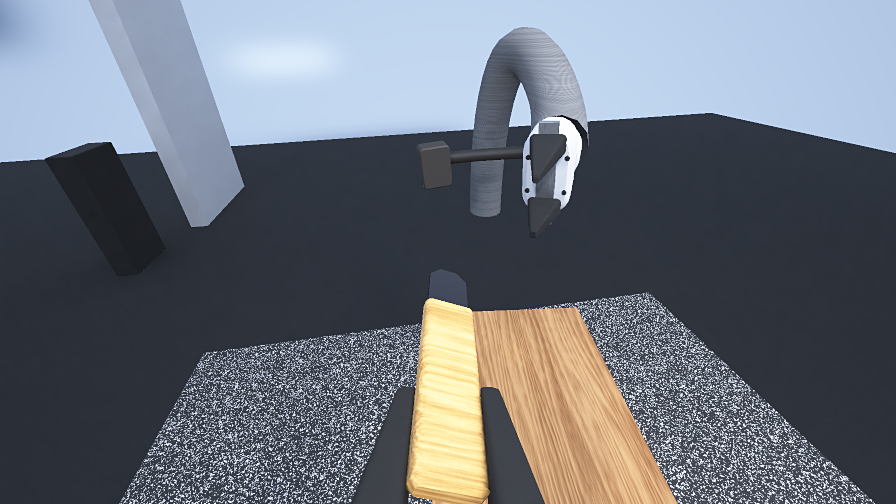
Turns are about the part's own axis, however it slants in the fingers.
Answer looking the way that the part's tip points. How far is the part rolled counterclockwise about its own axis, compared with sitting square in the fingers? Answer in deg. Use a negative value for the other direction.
-18
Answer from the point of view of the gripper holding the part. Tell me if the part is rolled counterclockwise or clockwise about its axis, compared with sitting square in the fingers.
Clockwise
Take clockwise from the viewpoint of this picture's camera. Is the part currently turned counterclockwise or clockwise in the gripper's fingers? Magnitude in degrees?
18° clockwise
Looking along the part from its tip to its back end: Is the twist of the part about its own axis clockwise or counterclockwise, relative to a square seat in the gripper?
Counterclockwise
